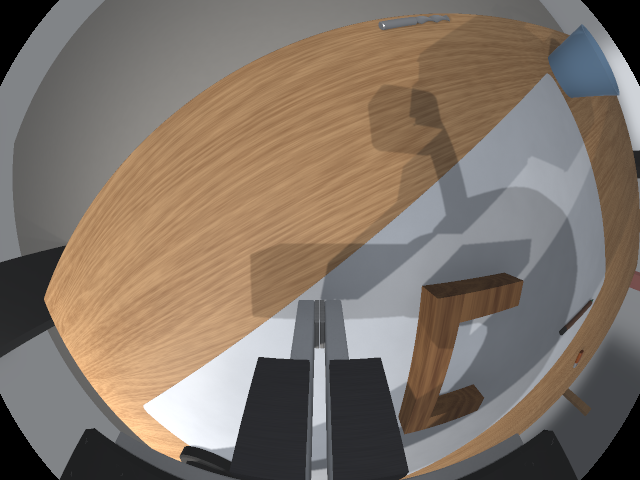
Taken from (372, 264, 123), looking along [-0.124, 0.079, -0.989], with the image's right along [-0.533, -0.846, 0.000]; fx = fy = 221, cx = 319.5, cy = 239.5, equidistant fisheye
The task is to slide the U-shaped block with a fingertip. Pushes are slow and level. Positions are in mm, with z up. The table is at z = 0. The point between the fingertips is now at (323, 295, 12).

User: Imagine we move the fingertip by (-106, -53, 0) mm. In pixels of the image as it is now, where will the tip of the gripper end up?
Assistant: (451, 371)

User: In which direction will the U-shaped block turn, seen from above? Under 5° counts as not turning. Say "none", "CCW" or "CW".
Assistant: none

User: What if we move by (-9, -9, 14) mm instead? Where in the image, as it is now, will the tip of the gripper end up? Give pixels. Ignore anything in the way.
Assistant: (344, 331)

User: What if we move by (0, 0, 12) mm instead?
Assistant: (319, 324)

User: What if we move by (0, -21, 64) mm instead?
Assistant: (381, 376)
